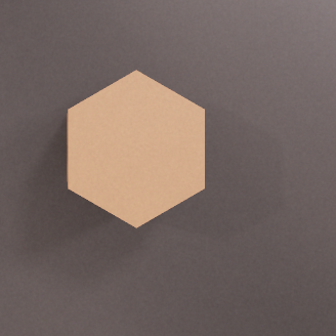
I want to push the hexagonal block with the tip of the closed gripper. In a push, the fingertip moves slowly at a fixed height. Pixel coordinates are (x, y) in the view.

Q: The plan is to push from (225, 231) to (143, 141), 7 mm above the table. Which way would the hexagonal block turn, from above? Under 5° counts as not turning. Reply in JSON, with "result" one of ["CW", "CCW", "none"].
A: {"result": "CCW"}
